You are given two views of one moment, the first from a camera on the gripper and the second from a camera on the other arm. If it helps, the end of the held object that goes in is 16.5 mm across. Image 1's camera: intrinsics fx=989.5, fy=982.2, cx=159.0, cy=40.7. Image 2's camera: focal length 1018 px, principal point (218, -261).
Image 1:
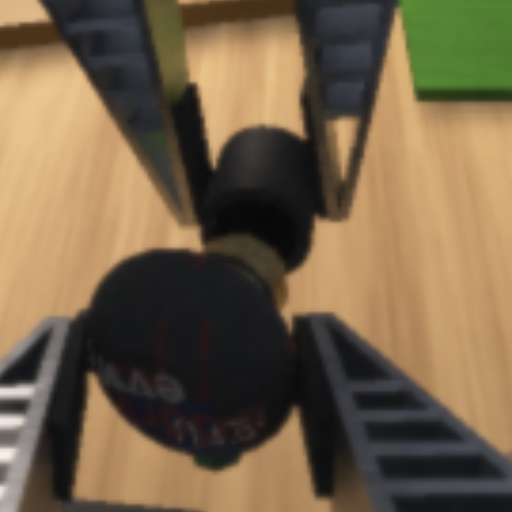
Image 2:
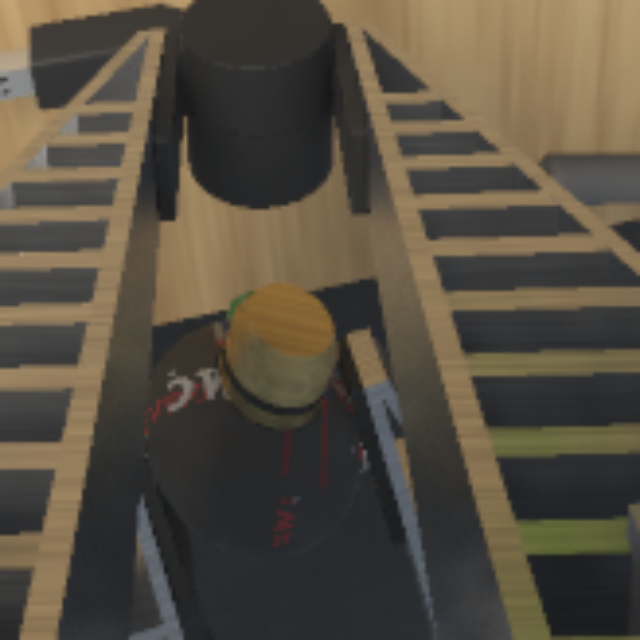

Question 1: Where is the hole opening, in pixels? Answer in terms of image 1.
(254, 236)
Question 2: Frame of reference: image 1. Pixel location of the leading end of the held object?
(250, 267)
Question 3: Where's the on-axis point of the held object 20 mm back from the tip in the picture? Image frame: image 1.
(196, 343)
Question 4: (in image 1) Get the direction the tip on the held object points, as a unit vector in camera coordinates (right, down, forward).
[0.49, -0.41, 0.77]
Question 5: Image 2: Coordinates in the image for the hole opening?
(260, 156)
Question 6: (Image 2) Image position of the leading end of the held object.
(290, 318)
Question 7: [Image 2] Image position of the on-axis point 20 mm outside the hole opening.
(265, 259)
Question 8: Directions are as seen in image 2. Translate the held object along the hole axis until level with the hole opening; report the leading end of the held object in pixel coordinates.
(286, 201)
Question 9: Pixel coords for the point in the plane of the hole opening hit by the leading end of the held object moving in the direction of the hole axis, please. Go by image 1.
(264, 194)
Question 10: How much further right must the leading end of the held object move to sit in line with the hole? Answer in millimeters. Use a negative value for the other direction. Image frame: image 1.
-0.3
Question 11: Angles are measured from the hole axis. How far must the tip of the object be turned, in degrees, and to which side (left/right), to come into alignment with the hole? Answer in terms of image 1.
17 degrees, left
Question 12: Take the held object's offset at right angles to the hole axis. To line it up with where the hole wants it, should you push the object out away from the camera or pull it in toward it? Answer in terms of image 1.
Push out
